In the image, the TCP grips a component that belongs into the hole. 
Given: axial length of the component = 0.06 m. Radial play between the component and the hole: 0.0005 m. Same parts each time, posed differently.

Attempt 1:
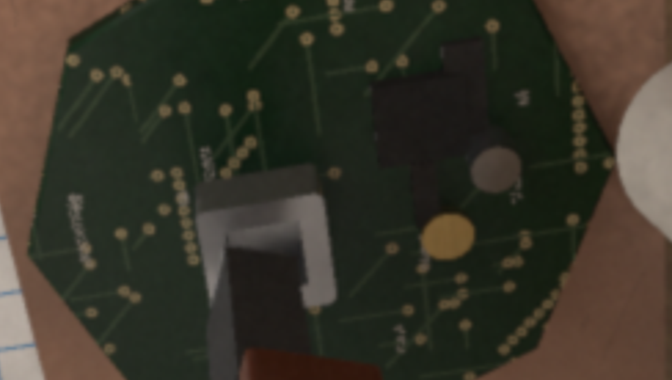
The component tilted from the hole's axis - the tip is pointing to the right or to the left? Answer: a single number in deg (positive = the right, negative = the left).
-1
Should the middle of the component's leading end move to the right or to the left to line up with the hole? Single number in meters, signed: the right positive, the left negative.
0.002
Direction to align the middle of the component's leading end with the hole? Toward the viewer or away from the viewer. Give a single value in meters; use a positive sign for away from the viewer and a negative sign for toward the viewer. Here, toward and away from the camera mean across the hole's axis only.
0.000

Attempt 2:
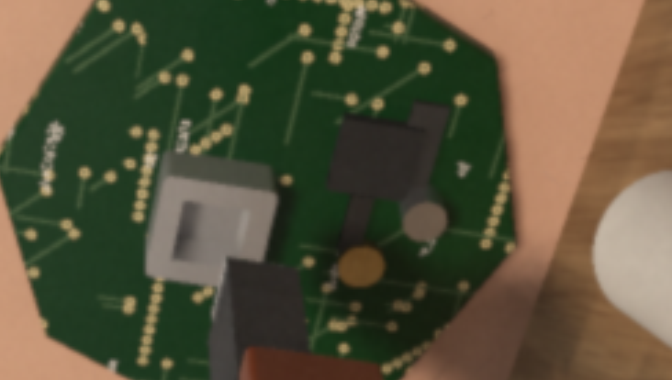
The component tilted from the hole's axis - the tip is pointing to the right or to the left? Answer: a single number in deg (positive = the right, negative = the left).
0
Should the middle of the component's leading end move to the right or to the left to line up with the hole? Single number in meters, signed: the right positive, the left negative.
-0.004
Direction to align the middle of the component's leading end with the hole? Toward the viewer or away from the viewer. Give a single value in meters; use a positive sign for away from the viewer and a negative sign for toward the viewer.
0.006

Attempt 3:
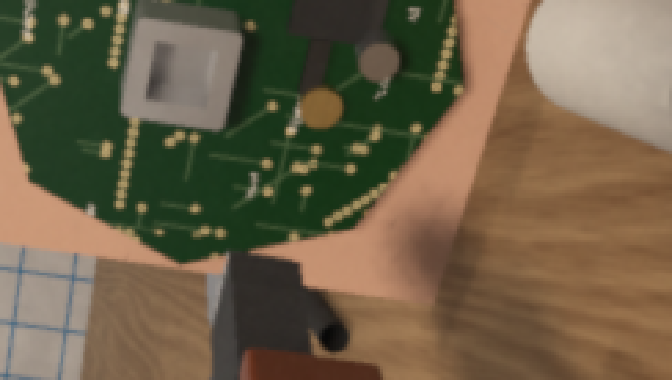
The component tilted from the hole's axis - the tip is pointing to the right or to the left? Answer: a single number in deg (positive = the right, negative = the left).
1
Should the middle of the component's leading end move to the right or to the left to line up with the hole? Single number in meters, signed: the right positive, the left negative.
-0.006
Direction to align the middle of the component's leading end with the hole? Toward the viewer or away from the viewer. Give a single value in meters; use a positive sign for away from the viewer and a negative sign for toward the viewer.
-0.002

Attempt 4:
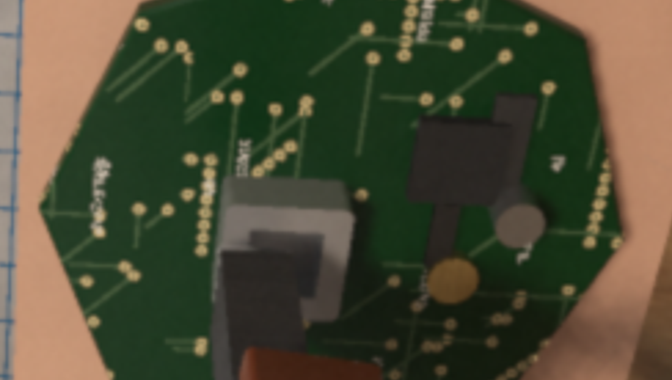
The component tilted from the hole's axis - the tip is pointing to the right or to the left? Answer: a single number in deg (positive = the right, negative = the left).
0
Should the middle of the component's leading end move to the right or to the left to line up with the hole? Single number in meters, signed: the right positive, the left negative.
0.004
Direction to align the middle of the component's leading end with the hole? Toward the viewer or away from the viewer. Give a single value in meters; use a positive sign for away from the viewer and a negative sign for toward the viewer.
0.001

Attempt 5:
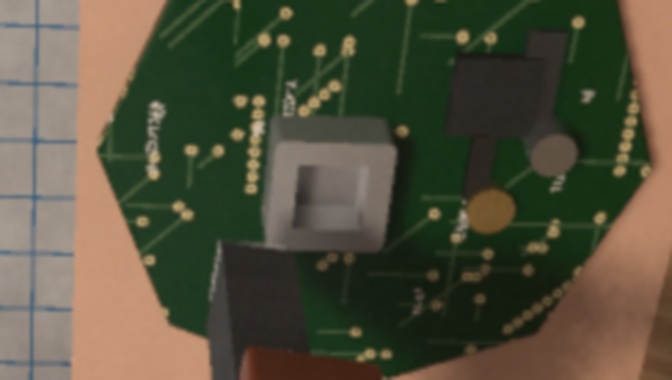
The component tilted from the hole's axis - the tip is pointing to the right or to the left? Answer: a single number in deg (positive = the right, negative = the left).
0
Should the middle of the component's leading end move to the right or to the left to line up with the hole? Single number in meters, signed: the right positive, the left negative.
0.011
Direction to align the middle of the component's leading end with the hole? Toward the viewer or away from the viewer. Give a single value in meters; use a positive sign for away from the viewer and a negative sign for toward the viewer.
0.003

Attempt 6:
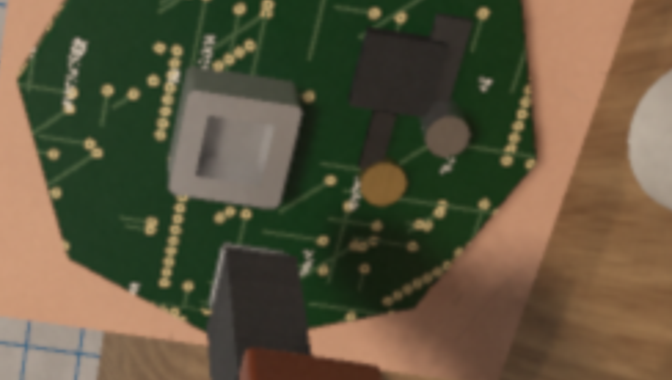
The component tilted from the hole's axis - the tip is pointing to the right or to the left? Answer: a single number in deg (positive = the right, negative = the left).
0
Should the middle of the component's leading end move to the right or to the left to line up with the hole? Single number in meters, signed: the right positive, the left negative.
0.000
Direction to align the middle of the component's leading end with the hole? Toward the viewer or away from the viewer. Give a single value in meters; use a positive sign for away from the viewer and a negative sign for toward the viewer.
0.000

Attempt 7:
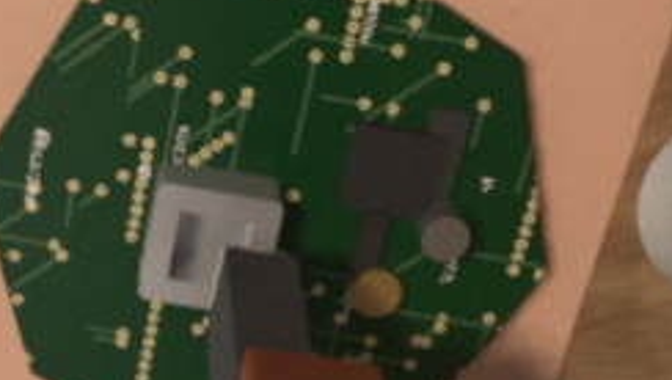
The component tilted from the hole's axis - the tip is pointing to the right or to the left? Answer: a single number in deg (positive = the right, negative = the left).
-1
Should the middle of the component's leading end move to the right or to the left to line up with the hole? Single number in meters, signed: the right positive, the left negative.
-0.004
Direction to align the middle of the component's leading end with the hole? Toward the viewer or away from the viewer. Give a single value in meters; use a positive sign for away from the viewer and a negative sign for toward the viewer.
-0.001

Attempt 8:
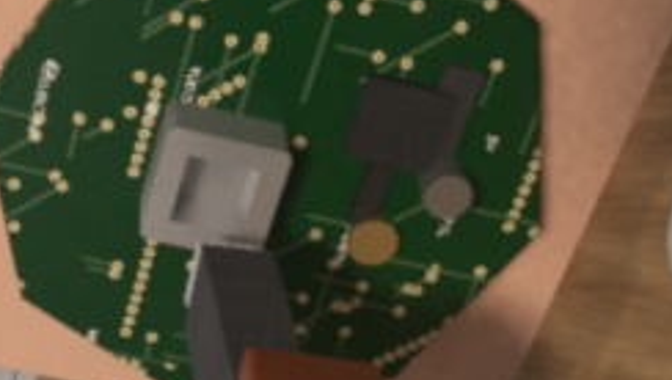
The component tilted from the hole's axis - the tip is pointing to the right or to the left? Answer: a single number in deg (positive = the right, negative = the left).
-5
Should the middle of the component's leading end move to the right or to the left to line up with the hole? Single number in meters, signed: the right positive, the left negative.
0.000
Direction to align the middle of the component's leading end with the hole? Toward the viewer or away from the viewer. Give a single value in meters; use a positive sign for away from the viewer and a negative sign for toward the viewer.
-0.005
